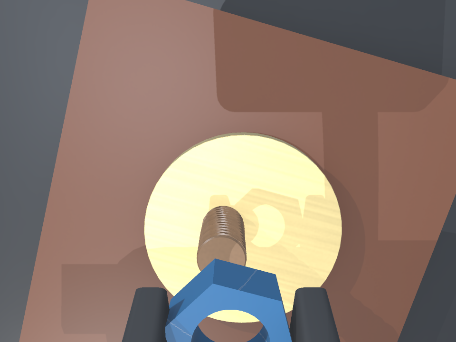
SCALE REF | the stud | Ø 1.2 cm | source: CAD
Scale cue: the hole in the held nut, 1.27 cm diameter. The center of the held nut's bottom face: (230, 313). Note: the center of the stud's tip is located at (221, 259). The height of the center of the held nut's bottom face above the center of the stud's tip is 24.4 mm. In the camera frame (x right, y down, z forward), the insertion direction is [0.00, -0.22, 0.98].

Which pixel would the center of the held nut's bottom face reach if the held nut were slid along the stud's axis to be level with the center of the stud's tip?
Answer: (230, 260)

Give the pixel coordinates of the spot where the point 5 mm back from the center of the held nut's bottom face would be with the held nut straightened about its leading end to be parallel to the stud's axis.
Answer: (230, 328)

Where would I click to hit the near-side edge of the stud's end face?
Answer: (222, 236)

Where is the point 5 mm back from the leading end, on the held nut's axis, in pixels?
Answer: (230, 328)

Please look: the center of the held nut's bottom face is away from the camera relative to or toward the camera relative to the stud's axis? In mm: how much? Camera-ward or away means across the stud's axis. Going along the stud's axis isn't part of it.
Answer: 0.0 mm

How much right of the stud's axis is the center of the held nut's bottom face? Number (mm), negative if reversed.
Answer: 2.1

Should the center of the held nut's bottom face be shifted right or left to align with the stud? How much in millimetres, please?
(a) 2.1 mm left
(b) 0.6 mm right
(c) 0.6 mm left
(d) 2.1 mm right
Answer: a

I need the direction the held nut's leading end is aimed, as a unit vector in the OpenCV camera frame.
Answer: [0.00, -0.22, 0.98]

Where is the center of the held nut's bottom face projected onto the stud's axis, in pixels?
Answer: (218, 313)
